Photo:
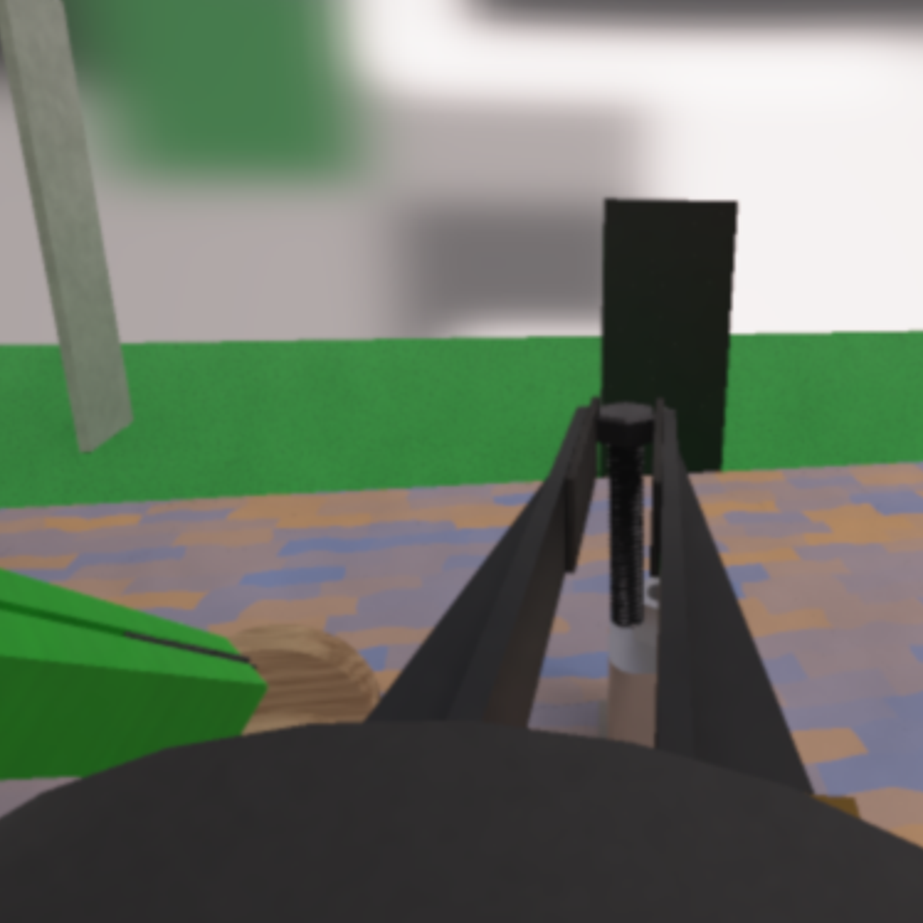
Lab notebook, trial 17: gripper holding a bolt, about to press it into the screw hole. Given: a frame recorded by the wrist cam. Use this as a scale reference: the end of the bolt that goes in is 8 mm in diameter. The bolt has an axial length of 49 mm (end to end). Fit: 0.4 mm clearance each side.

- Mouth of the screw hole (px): (663, 592)
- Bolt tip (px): (627, 619)
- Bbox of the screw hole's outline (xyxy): [646, 583, 681, 602]
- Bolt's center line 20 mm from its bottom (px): (626, 538)
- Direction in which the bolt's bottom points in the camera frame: [0.01, 0.97, 0.23]
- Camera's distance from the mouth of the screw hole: 19.1 cm
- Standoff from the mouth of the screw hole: 2 mm
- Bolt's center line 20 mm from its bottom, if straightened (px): (629, 540)
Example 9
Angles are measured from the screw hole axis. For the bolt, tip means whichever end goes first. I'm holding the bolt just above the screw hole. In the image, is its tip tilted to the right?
Yes
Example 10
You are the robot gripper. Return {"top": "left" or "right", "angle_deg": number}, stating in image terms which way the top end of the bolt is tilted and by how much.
{"top": "left", "angle_deg": 2}
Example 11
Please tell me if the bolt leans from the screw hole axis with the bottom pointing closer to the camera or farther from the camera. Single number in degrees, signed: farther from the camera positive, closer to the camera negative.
-3
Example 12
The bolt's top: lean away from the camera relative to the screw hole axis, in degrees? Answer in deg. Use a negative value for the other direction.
3
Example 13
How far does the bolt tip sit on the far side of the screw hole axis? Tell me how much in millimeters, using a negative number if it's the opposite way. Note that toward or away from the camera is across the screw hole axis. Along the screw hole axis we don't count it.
-15
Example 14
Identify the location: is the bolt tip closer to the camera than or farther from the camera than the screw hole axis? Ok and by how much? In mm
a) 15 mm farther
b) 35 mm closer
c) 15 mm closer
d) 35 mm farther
c
